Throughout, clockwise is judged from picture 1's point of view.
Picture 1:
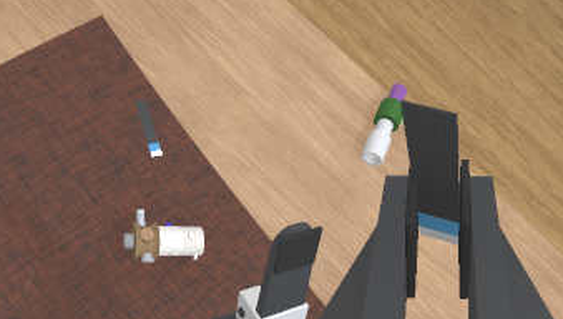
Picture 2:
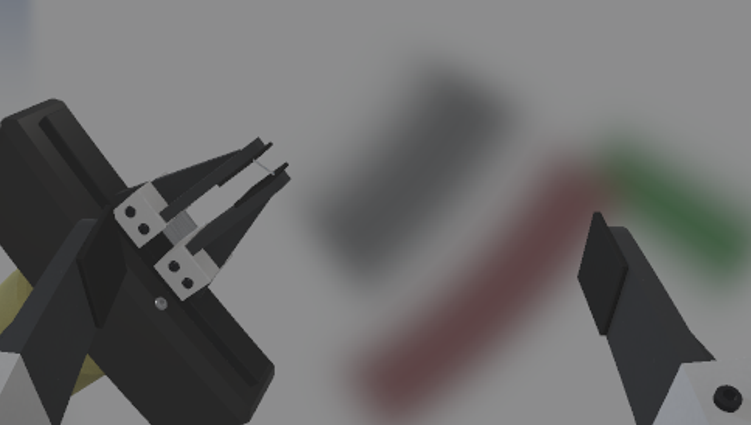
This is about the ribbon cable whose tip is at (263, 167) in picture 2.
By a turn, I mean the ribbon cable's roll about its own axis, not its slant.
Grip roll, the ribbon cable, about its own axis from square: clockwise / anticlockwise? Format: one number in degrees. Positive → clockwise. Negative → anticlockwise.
17
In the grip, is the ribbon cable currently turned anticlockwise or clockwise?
clockwise
